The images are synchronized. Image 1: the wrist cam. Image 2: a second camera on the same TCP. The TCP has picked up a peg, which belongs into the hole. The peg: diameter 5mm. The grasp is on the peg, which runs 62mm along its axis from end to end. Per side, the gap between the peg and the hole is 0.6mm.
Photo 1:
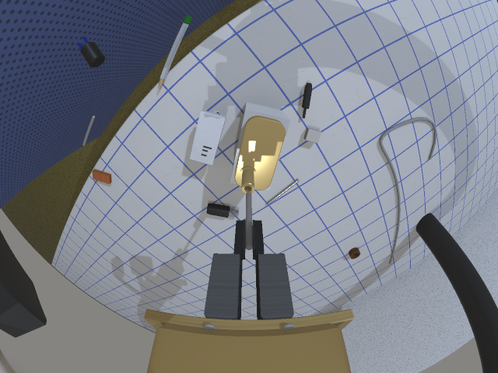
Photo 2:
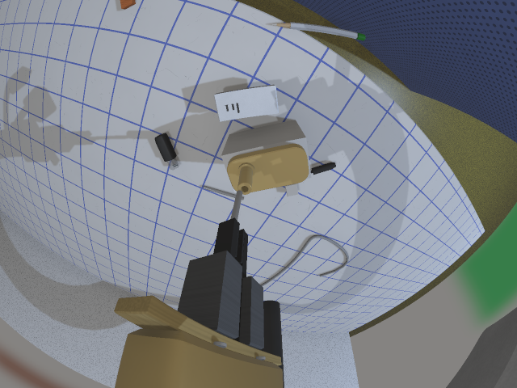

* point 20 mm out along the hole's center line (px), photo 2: [243, 204]
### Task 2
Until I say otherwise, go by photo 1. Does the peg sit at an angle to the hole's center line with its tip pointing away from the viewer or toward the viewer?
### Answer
toward
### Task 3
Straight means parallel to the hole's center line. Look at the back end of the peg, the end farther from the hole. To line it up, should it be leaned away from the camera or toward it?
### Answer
Toward it
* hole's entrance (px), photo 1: [247, 188]
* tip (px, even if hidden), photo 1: [248, 193]
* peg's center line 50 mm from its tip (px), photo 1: [249, 235]
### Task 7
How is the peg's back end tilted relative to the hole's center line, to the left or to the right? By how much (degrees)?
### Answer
right, 0.2 deg
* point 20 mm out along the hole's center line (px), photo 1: [247, 201]
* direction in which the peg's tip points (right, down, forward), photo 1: [0.00, -0.57, 0.82]
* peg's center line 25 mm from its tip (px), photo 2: [235, 212]
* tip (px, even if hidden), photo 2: [239, 192]
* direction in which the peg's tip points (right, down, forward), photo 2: [0.06, -0.61, 0.79]
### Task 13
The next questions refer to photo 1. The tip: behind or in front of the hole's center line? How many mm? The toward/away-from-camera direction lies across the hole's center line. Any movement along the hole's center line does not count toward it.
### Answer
behind, 5.1 mm
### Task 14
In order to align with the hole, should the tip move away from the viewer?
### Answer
no
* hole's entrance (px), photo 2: [244, 189]
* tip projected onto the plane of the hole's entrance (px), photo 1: [248, 193]
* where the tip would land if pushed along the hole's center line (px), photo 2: [239, 192]
